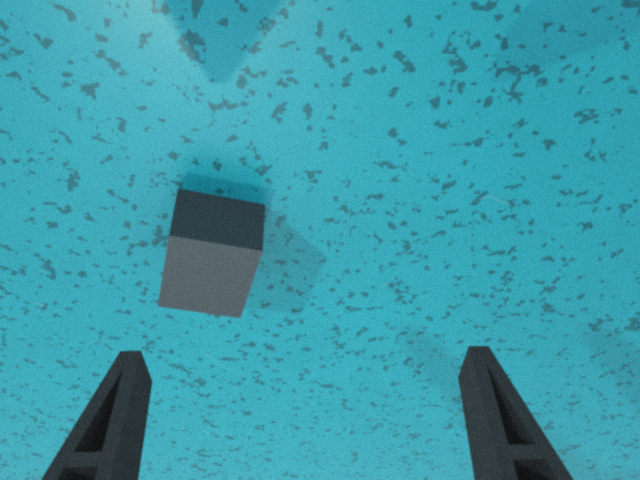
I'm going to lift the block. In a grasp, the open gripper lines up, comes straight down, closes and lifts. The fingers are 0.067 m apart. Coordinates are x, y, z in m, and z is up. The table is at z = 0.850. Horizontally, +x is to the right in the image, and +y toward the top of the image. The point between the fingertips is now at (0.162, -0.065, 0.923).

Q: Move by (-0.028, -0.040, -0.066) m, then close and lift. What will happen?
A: It's held firmly, and lifts cleanly.
